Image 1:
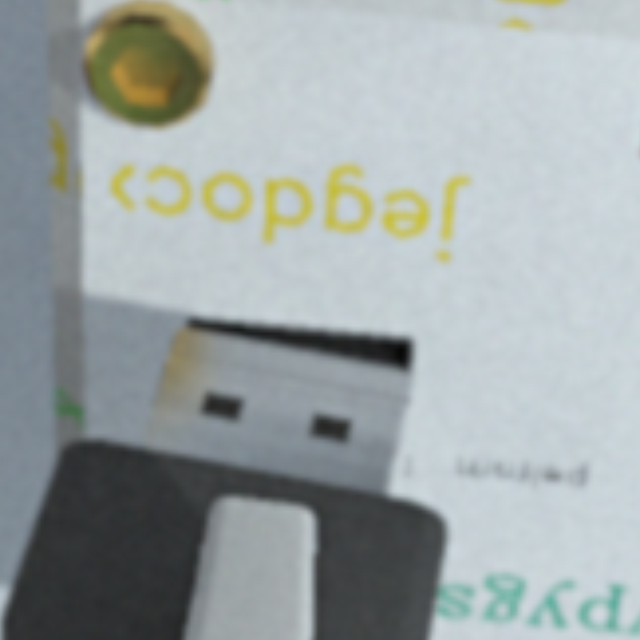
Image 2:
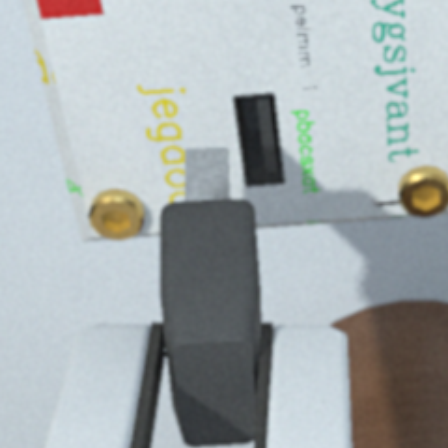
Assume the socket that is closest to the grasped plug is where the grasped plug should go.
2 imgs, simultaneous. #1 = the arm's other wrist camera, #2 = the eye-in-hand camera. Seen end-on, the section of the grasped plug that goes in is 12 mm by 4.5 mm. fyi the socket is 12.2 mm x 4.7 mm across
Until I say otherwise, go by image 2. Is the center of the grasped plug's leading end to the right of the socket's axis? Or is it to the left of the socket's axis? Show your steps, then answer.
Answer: Tip at [209, 192], socket at [259, 141]
Gap along the axis ≈ 9.4 mm
Pushed straight in, it lands at [212, 143]
Its miss has a component of 46.7 px to the left
Scale that way ≈ 8.99 px/mm
Offset = 46.7 / 8.99 = 5.2 mm
Final answer: Left
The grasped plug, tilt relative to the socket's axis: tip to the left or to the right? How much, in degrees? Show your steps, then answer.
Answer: Tip at [209, 192]
20 mm back along its center line: [213, 323]
If it were straight, that would be at [200, 314]
The difference has a component of 13.5 px to the right
At about 10.62 px/mm, that's 13.5 / 10.62 = 1.3 mm
Its back end leans asin(1.3 / 20) = 4° that way, so its tip points to the left
Final answer: Left, 4°
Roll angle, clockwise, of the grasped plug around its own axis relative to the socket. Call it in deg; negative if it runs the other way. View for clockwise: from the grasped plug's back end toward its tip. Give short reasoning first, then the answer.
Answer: Across its tip, its midline runs from [187, 193] to [230, 191]
Matched to the socket, that would run from [188, 194] to [230, 189]
So it's rolled about 5° clockwise
Final answer: +5
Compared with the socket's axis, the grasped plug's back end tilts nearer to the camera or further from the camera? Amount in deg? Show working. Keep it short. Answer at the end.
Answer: If it were straight, the grasped plug would be seen about 35° from end-on
It's seen about 39° from end-on
Its back end leans 39 - 35 = 4° further from the camera, so its tip points nearer to the camera
Final answer: Further, 4°
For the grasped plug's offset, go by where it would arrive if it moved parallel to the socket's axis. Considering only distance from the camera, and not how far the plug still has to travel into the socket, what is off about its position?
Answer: It is too far from the camera
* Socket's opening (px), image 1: [299, 363]
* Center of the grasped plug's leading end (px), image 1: [290, 382]
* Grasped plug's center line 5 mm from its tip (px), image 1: [273, 444]
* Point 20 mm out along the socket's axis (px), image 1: [262, 596]
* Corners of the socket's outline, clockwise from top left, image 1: [186, 315], [415, 337], [409, 409], [185, 388]
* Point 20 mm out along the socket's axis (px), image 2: [257, 251]
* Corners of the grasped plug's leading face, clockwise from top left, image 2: [184, 147], [228, 145], [232, 234], [191, 236]
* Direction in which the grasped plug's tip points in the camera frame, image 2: [-0.10, -0.69, 0.71]
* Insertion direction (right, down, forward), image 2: [-0.04, -0.65, 0.76]
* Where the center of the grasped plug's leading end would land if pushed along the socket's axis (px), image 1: [306, 280]
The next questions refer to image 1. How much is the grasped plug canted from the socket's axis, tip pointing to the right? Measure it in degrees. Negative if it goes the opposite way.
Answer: +3
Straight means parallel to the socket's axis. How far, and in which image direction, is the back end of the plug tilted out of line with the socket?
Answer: 3° to the left
